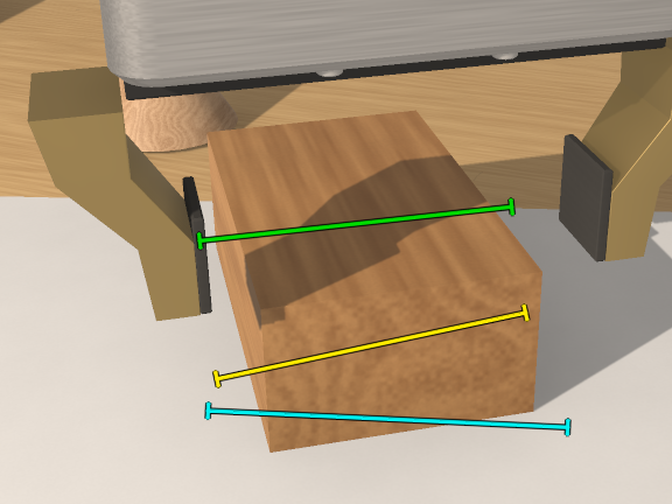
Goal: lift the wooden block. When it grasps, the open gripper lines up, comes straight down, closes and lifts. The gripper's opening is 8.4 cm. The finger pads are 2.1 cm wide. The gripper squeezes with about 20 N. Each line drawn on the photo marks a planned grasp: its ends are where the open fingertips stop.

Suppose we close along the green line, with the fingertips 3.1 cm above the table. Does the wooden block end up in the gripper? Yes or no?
Yes
